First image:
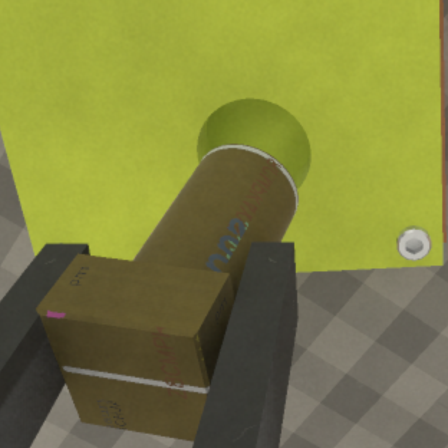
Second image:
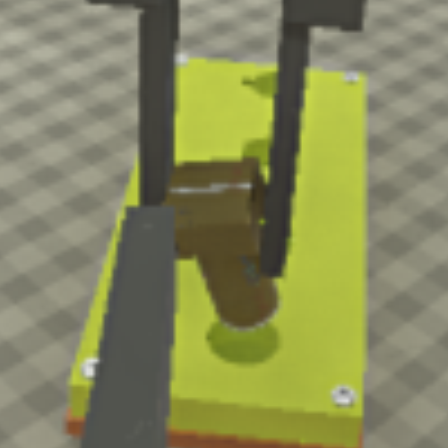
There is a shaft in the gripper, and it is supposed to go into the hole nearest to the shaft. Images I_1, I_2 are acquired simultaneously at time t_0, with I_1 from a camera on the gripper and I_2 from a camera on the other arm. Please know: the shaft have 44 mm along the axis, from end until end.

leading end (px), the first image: [247, 189]
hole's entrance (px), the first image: [254, 154]
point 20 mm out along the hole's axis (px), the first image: [240, 199]
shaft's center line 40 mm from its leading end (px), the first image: [146, 359]
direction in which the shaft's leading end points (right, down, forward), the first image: [0.23, -0.65, 0.72]
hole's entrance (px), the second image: [243, 338]
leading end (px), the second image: [247, 304]
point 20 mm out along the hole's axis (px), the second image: [248, 284]
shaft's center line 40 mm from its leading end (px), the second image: [212, 203]
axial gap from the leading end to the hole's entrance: 14 mm
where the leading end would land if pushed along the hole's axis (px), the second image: [244, 341]
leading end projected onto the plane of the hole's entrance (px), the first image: [256, 158]
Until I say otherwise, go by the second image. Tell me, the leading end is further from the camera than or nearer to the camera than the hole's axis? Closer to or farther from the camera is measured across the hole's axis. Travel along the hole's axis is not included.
nearer
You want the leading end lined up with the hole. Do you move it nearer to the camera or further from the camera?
further
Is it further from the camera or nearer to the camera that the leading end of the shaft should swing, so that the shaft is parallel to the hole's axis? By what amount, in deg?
nearer, 11 degrees
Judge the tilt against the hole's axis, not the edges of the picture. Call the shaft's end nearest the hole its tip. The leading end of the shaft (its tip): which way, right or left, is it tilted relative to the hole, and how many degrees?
Right, 15°
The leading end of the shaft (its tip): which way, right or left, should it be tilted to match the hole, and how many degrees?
Left, 15°
